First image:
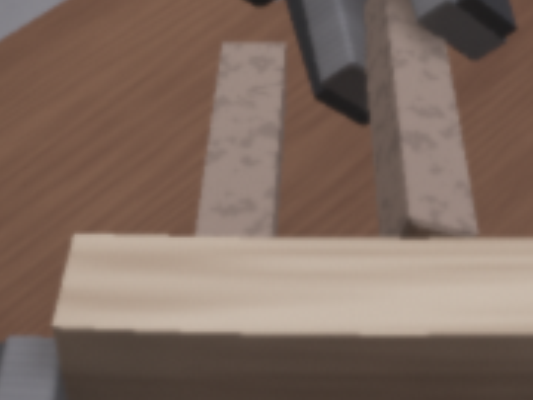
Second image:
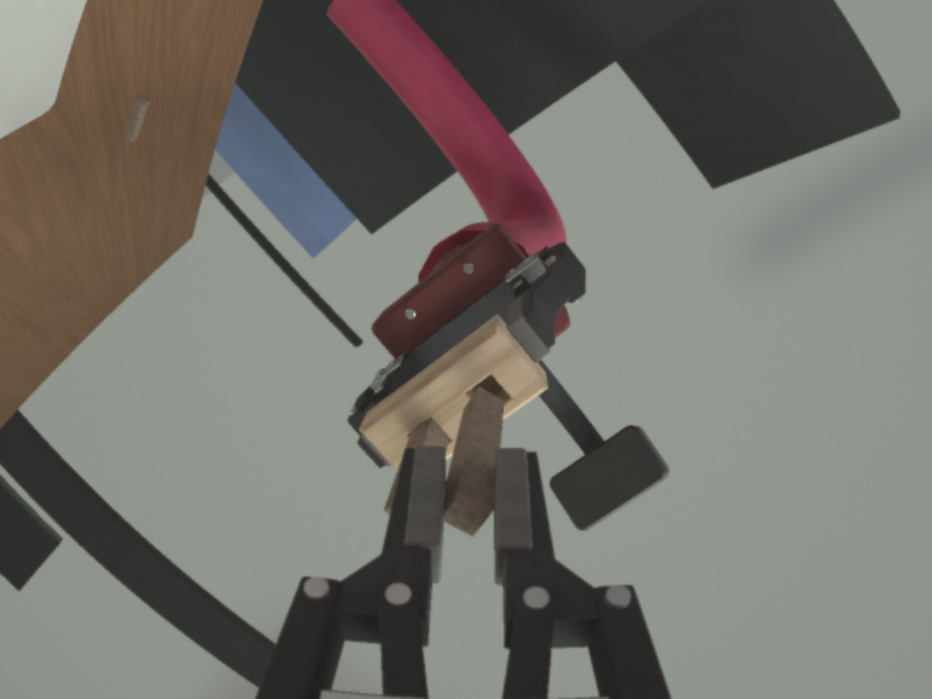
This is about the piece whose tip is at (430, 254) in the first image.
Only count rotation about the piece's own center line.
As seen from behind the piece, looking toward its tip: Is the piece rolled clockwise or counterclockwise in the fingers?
clockwise
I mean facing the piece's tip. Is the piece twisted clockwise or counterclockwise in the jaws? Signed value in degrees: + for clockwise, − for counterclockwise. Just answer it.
-29
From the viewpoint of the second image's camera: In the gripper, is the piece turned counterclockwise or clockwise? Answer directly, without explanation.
clockwise
